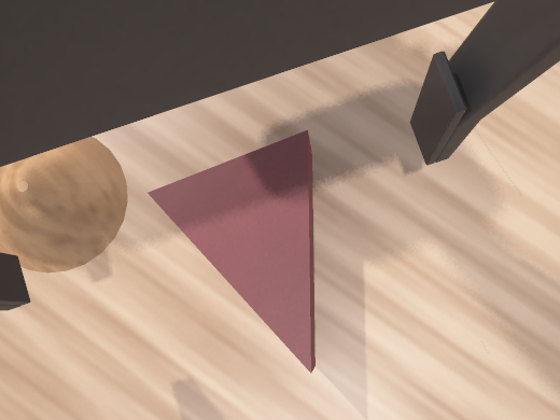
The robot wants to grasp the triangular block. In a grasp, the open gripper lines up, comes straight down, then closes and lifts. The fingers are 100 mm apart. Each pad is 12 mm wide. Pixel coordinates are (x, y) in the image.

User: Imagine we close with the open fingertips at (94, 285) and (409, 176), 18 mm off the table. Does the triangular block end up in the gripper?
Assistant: Yes
